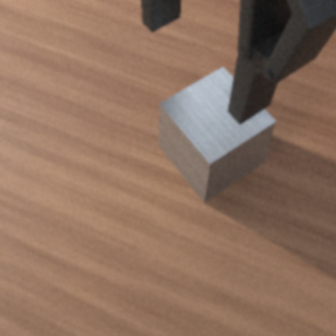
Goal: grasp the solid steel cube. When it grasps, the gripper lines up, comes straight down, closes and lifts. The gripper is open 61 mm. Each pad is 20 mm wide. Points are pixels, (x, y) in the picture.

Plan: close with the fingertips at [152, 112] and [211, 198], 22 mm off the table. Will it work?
Yes.
